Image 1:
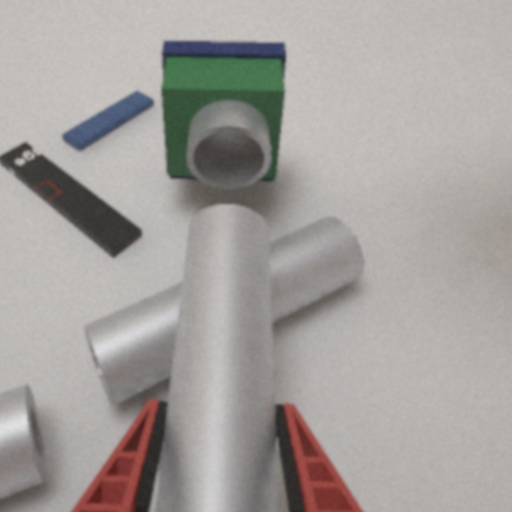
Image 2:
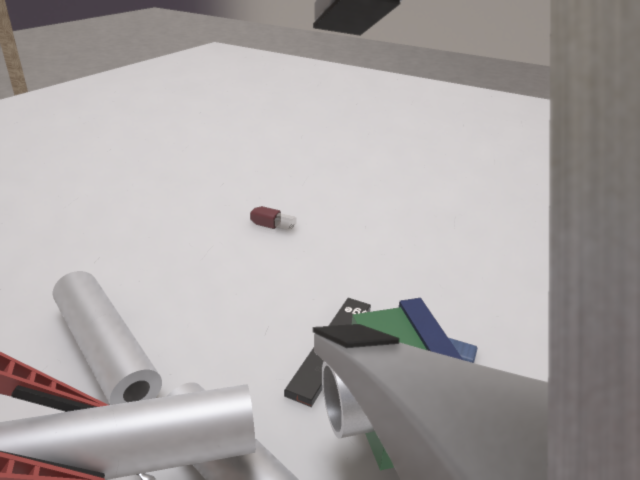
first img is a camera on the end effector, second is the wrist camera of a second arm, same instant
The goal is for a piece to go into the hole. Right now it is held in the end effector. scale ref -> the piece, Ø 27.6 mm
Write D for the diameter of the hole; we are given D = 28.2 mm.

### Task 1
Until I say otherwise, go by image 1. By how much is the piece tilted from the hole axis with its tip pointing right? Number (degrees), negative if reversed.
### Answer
+1
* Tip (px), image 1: (228, 232)
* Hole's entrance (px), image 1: (228, 159)
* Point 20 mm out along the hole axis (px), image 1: (228, 195)
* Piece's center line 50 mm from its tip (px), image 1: (222, 374)
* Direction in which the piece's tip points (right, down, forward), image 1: [0.05, -0.61, 0.79]
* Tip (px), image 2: (251, 417)
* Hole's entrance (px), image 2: (331, 398)
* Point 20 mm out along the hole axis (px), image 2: (286, 406)
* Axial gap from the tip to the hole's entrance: 35.3 mm
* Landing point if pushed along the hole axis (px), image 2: (331, 402)
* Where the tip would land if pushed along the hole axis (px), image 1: (229, 163)
